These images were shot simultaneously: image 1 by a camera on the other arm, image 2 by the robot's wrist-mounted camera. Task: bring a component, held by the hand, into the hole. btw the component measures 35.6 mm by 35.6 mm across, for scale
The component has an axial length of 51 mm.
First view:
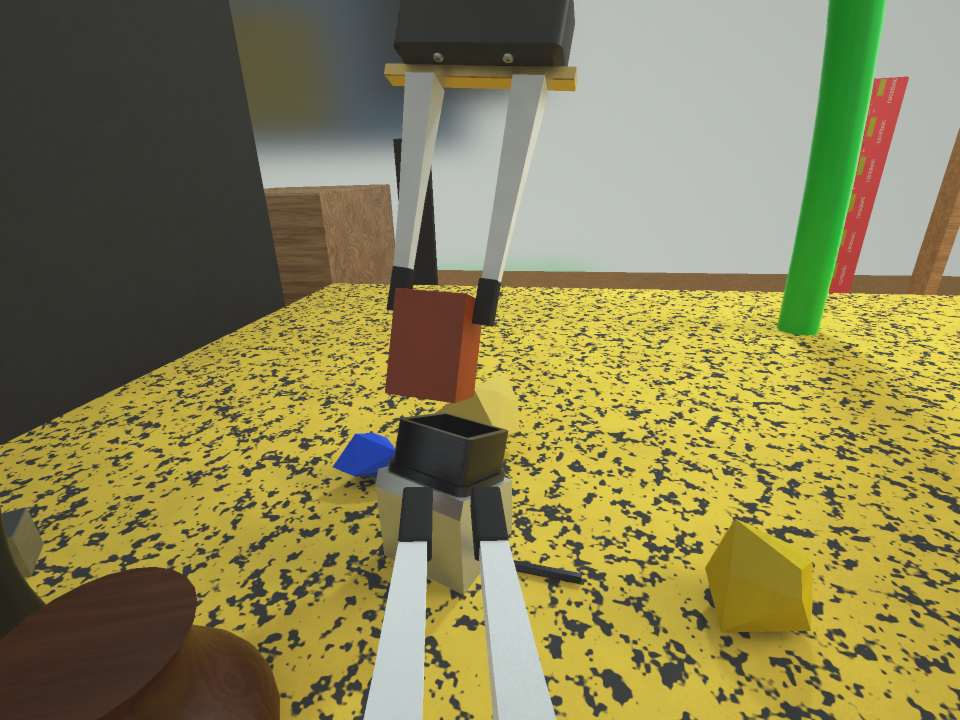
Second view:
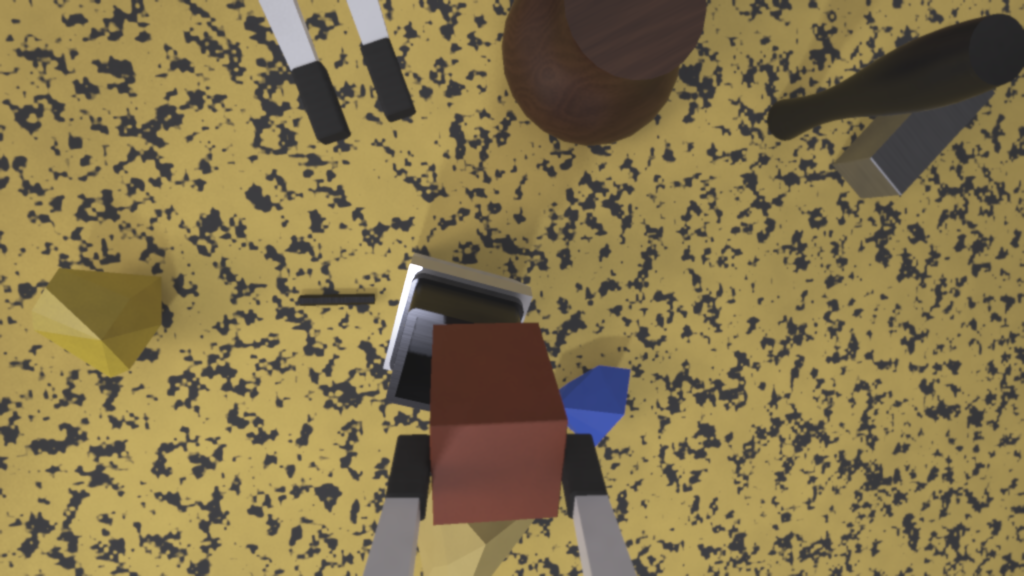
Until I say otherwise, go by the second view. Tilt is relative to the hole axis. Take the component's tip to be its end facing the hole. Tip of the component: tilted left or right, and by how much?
Left by 4°
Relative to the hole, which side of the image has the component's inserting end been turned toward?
Left
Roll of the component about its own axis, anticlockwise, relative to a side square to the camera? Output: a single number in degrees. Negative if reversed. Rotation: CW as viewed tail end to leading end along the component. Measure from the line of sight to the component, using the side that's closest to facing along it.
-6
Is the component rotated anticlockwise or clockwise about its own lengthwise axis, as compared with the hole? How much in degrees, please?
anticlockwise, 16°
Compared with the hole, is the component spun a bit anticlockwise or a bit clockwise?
anticlockwise
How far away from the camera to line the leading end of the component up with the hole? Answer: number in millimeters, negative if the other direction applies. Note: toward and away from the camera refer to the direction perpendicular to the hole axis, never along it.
11.4
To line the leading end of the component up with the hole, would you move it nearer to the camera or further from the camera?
further
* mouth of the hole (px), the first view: (455, 424)
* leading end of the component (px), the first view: (431, 395)
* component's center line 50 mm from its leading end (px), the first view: (441, 297)
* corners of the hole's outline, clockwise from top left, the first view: (406, 419), (445, 413), (502, 429), (467, 437)
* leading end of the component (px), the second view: (485, 366)
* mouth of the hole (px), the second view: (453, 369)
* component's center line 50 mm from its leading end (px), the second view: (497, 472)
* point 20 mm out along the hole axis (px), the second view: (450, 401)
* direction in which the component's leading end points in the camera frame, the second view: [-0.11, -0.45, 0.89]
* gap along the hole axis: 14.6 mm
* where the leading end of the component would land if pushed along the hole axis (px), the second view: (485, 344)
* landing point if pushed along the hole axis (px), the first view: (427, 423)
